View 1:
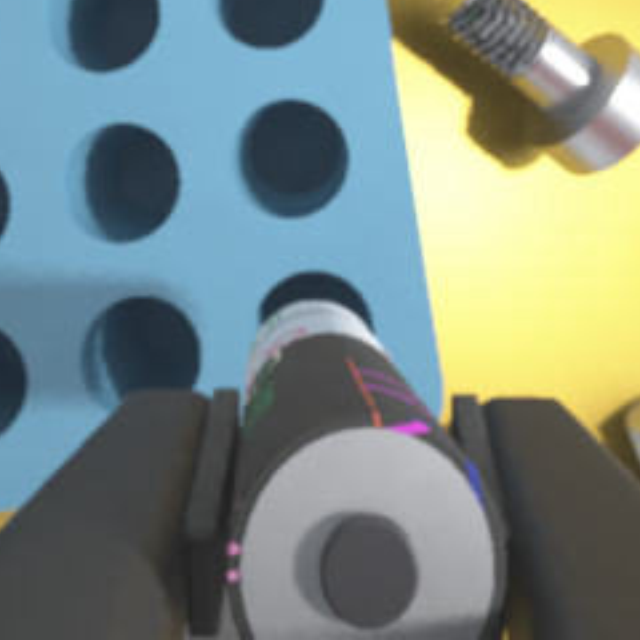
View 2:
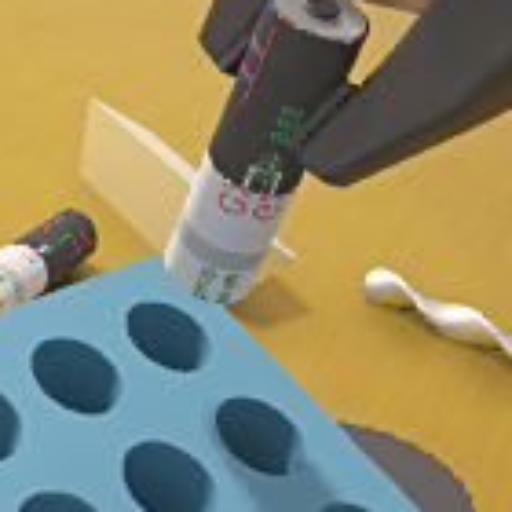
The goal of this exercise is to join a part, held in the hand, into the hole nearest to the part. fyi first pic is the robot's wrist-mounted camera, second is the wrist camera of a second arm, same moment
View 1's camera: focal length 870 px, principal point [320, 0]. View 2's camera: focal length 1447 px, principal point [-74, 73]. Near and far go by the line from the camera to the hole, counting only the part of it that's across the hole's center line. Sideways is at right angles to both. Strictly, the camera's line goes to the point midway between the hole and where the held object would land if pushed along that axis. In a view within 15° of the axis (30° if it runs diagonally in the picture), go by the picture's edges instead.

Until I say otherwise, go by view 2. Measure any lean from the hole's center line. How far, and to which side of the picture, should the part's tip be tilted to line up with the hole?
6° to the left
